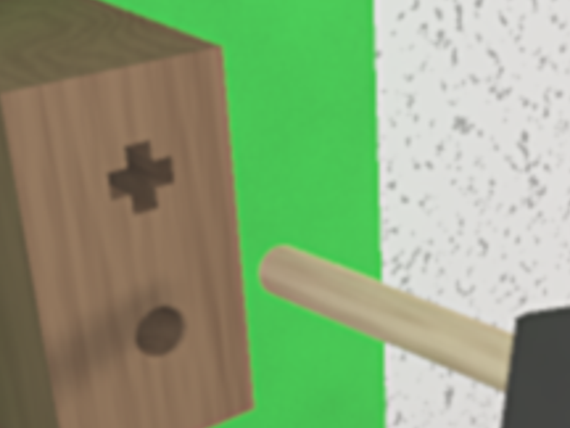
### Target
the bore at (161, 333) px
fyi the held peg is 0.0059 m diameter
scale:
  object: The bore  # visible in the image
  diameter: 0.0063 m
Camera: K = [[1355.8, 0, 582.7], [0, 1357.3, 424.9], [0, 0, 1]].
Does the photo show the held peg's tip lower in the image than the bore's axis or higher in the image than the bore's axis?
Higher
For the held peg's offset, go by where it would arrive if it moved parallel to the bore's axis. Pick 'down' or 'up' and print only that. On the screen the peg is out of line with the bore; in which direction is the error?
up
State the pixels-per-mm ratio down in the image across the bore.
8.5
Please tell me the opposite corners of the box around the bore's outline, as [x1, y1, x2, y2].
[137, 307, 184, 358]
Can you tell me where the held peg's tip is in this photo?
(280, 270)
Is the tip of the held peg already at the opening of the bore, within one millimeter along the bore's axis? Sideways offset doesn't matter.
No
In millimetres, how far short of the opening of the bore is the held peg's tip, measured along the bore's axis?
9 mm
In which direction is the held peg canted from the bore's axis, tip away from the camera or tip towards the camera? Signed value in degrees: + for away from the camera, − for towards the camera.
+5
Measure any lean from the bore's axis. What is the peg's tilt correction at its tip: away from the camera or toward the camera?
The tip needs 5° toward the camera.
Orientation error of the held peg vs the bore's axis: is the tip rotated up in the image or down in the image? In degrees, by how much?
3° down
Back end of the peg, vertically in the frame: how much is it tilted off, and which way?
3°, up
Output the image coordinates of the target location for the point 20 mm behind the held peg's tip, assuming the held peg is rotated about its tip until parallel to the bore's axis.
(394, 329)
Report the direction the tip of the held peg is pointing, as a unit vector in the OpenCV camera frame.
[-0.72, -0.31, 0.62]
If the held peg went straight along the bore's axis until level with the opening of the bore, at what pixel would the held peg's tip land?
(235, 247)
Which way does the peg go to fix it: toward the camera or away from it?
Toward the camera, 3 mm.
